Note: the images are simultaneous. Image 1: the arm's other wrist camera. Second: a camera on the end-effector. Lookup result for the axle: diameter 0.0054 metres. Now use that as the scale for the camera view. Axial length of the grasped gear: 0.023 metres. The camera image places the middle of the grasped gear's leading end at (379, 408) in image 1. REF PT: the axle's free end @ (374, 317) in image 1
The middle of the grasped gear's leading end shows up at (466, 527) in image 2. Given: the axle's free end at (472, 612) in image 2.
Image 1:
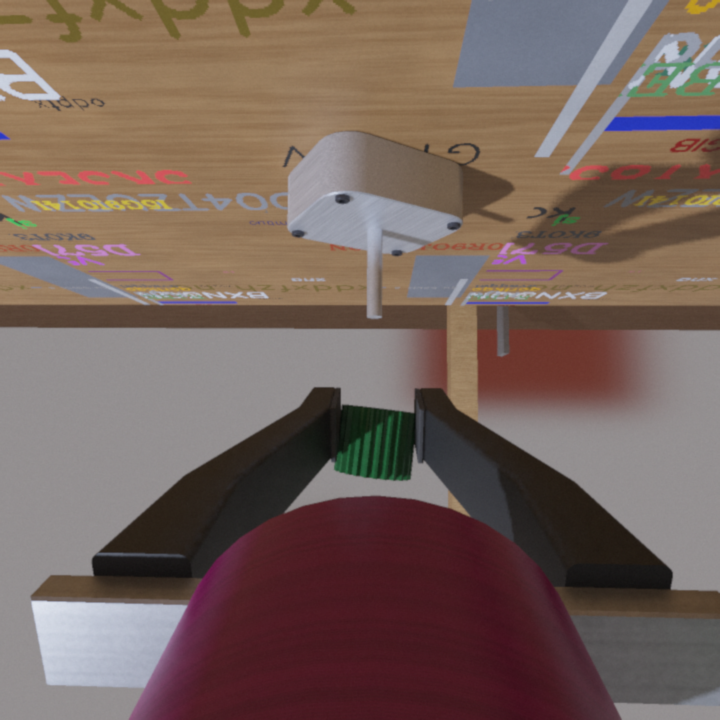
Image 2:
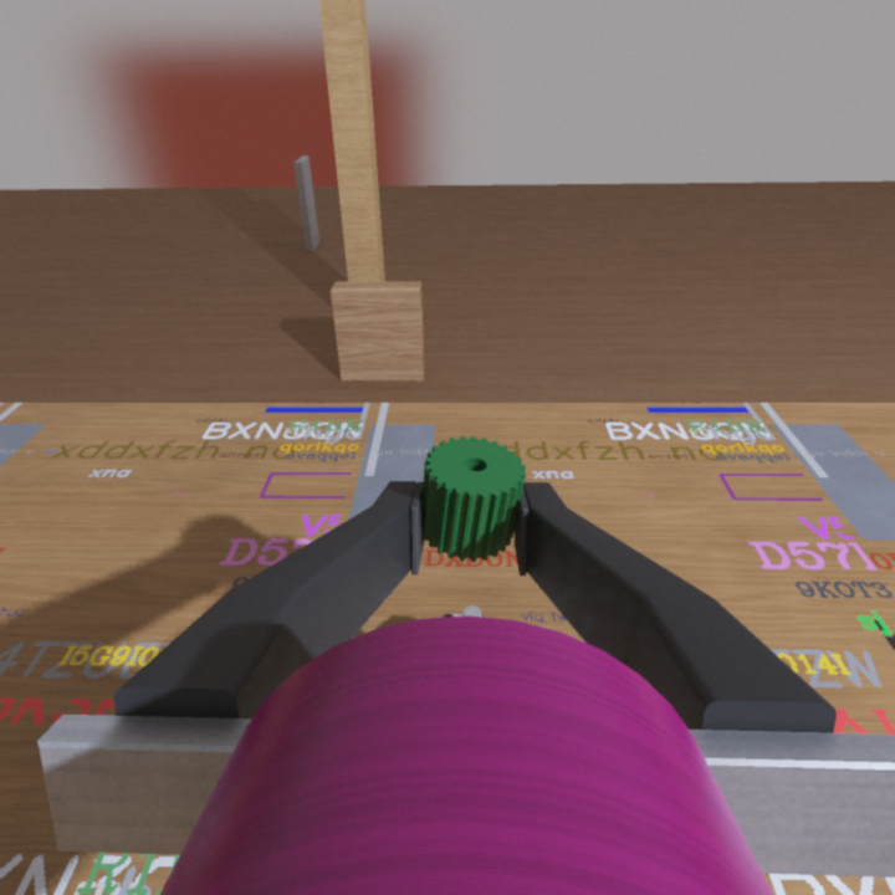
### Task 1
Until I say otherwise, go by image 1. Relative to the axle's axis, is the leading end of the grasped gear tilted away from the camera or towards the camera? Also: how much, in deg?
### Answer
Away, 1 degree

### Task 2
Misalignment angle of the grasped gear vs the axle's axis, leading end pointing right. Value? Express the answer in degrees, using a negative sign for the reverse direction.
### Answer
6

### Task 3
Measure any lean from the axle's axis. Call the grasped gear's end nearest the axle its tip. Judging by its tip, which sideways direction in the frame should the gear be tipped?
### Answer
Left

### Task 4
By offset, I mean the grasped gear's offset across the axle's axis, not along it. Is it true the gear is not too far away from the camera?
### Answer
No

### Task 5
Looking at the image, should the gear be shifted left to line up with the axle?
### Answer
Yes
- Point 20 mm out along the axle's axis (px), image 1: (373, 373)
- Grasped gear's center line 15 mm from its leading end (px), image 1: (374, 451)
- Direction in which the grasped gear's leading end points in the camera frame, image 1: [0.12, -0.99, 0.11]
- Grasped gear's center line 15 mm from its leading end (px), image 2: (472, 487)
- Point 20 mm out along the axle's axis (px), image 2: (473, 566)
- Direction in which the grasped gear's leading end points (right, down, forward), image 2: [-0.10, 0.82, 0.57]
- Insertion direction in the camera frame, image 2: [0.01, 0.83, 0.55]
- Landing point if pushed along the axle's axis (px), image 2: (465, 605)
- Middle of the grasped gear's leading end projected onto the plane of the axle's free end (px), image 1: (380, 318)

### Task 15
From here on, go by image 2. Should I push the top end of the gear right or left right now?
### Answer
Left

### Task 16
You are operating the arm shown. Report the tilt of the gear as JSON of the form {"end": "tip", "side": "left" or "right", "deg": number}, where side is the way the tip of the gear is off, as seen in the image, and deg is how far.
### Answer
{"end": "tip", "side": "left", "deg": 6}
